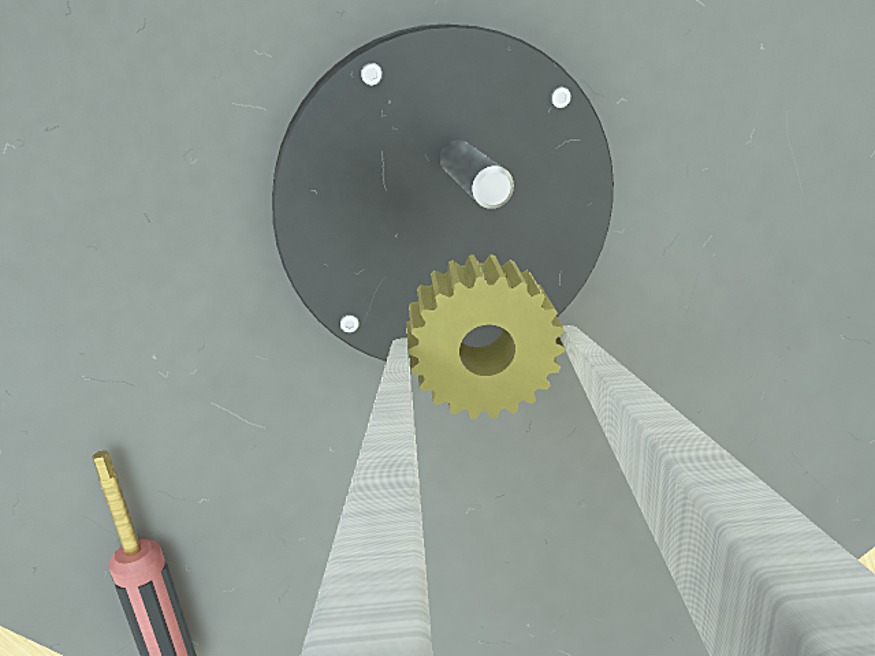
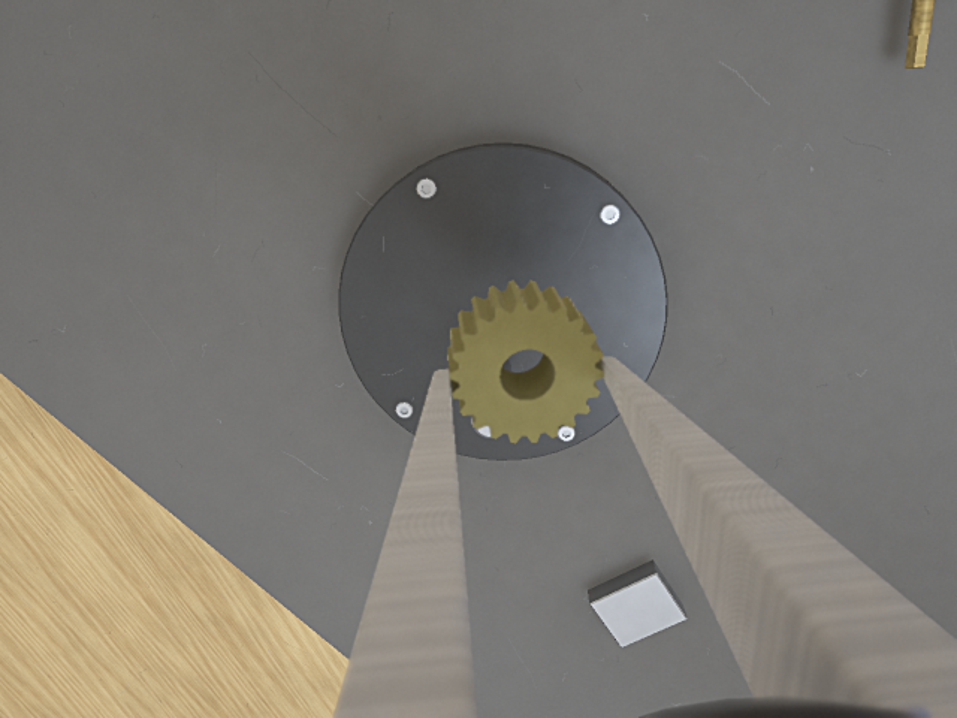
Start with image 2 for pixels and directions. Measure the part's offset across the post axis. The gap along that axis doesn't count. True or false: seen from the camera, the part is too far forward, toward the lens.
True
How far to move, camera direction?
33.9 mm away from the camera.
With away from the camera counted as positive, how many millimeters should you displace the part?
33.9 mm
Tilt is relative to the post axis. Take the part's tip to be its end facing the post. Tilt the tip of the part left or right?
Right
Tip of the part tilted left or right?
Left
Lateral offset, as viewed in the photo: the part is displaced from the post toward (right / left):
Right
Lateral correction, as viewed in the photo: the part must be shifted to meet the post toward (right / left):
Left
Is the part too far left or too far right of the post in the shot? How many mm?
Right, 7.3 mm
